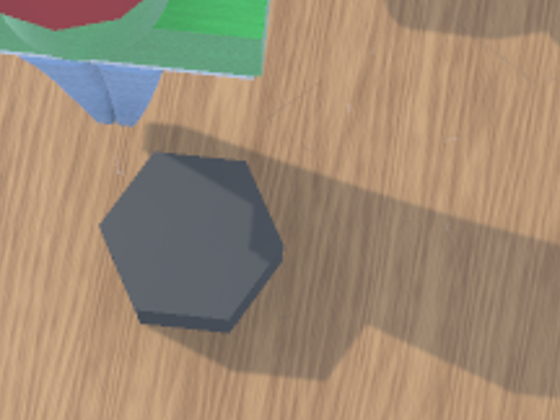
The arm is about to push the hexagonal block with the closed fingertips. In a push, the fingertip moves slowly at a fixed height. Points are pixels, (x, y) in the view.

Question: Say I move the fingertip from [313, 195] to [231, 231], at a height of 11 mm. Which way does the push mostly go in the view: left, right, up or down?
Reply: left

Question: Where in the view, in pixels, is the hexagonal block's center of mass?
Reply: [192, 243]

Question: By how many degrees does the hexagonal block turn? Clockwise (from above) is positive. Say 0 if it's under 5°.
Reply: 0
